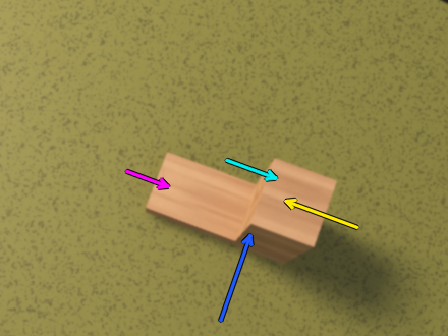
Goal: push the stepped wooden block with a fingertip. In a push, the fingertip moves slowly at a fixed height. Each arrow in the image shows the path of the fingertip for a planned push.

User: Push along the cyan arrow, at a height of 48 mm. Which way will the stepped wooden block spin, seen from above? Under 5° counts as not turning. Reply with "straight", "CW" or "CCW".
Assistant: CW
